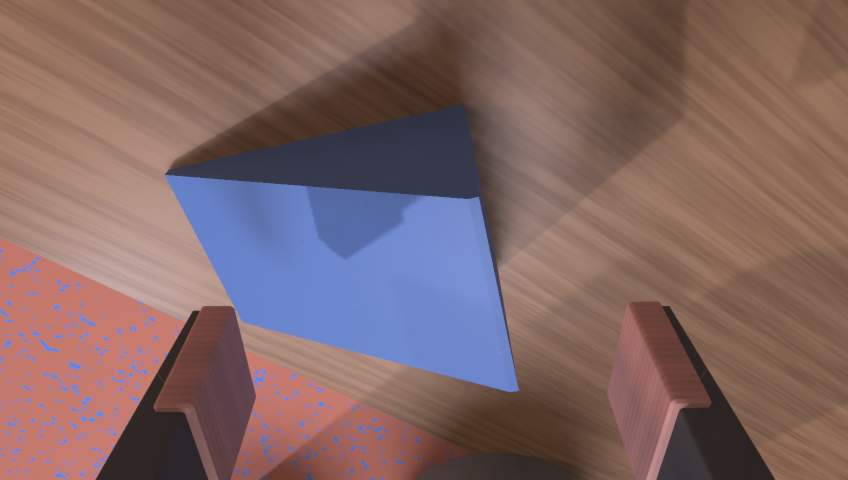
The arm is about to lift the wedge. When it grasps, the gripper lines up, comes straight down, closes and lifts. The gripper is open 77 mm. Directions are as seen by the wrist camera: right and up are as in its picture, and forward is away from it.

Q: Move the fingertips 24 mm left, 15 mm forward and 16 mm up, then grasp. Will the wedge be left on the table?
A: Yes

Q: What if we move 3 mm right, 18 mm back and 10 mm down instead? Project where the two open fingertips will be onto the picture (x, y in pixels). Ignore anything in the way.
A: [234, 429] and [665, 425]

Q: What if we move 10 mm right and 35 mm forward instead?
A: [323, 328] and [610, 325]

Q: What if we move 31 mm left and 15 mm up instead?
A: [97, 281] and [466, 278]

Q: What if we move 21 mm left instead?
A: [144, 353] and [512, 350]
